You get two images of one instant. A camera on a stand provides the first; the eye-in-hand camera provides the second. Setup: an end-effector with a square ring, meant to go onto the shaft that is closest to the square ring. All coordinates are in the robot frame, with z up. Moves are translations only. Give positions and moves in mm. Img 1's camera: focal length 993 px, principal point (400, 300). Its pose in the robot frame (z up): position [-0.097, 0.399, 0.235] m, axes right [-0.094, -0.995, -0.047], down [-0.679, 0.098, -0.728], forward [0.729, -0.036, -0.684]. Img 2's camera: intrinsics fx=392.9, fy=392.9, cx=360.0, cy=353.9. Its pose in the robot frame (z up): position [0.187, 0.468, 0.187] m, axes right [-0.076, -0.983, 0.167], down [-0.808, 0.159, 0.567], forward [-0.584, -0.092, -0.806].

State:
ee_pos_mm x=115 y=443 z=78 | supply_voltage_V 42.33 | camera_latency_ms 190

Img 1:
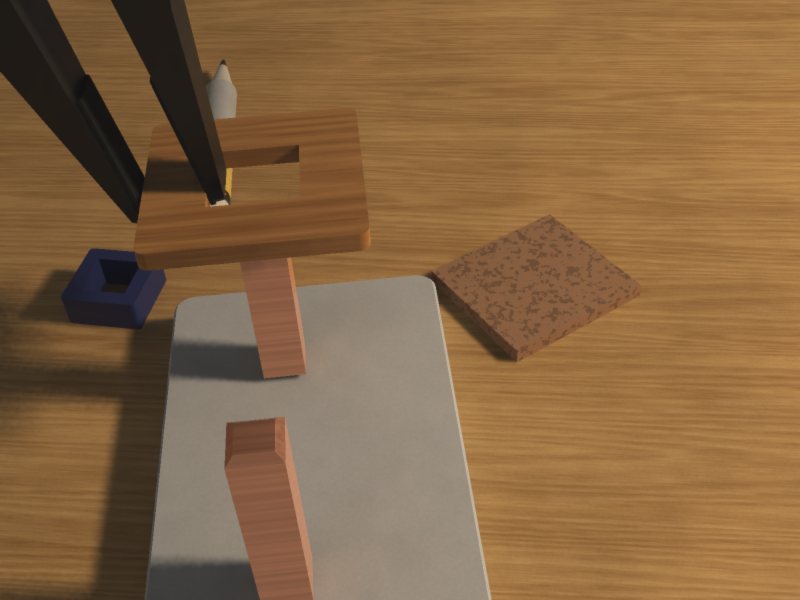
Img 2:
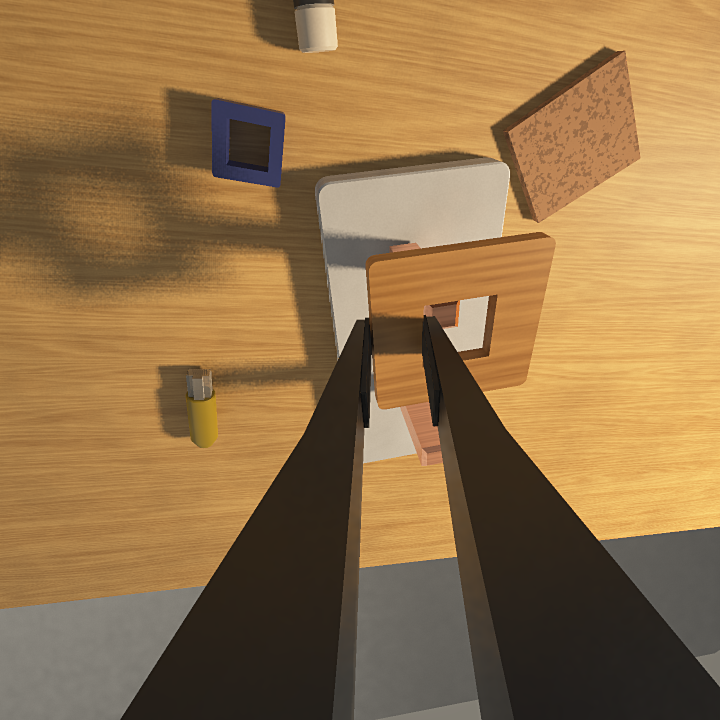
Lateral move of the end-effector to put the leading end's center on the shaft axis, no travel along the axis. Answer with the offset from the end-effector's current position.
x=-1 y=1 z=0
